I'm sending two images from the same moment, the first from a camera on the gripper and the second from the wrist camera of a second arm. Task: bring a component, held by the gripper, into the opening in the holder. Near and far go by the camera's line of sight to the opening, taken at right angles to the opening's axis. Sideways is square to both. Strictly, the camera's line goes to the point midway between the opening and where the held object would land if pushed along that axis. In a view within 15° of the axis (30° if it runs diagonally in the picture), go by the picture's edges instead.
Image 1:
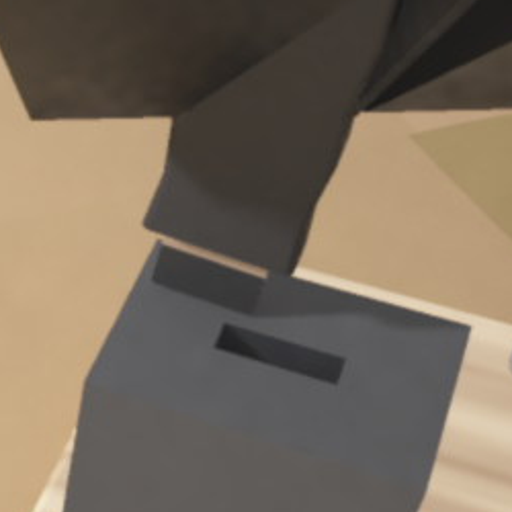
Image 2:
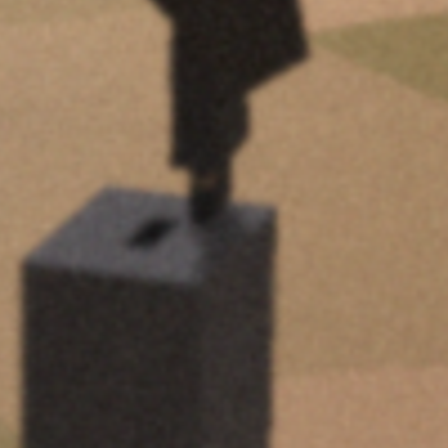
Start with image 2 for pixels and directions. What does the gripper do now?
Tilt the component's back end 3.9 deg away from the camera, pivoting on its lower end. Shift the component 4 mm left and 4 mm towards the camera. Then slide it straight in.
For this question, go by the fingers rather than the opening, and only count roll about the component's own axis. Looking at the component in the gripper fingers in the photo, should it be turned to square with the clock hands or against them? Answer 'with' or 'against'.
against
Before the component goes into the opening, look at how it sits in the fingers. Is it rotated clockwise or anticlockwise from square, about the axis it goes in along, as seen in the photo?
It's rotated clockwise from square.
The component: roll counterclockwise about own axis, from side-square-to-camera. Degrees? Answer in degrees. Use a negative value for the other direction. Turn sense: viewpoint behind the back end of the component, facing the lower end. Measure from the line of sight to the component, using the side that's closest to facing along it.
-17.6
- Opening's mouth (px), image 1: [279, 353]
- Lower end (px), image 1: [203, 291]
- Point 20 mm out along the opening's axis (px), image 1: [366, 62]
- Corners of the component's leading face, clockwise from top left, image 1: [157, 267], [257, 301], [250, 316], [150, 282]
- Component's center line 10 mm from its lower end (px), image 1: [247, 163]
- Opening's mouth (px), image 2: [151, 232]
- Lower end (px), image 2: [211, 211]
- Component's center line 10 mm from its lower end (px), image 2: [210, 87]
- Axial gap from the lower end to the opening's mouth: 0 mm
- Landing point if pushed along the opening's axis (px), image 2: [210, 215]
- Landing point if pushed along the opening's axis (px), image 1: [202, 295]
